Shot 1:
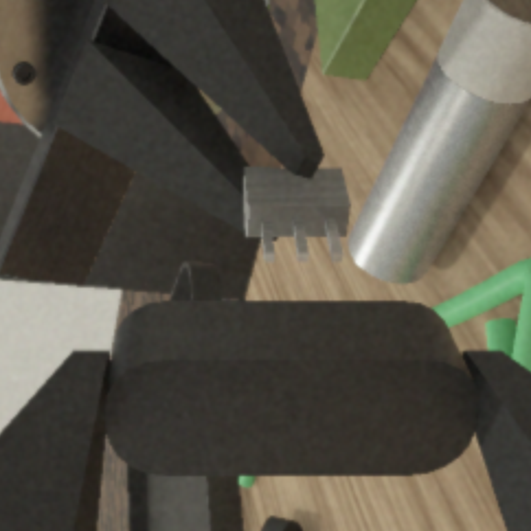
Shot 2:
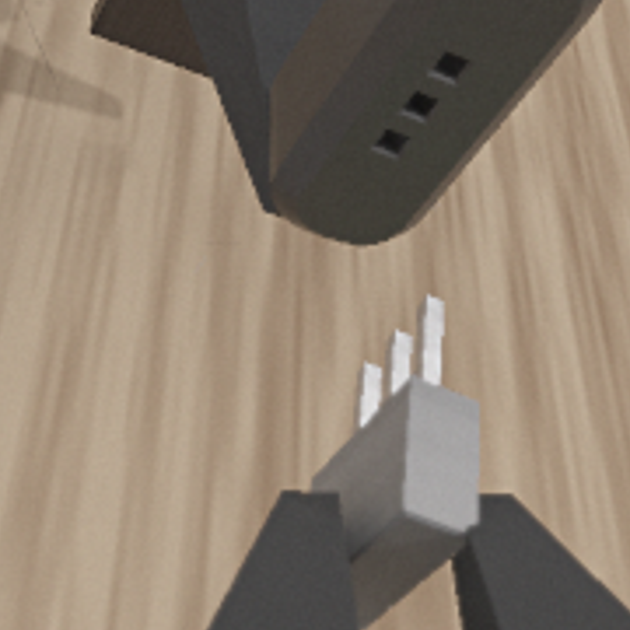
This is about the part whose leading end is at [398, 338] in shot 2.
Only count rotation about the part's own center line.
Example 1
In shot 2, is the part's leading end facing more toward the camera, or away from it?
away
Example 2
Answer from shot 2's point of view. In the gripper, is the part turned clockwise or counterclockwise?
clockwise
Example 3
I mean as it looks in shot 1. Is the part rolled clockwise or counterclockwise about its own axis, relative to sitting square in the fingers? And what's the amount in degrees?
counterclockwise, 25°
